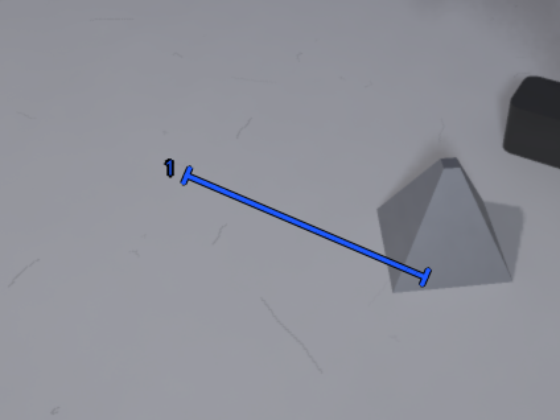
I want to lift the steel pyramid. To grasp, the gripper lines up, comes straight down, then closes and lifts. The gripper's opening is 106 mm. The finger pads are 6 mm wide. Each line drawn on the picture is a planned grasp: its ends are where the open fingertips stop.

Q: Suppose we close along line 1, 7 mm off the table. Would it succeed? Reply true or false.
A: false
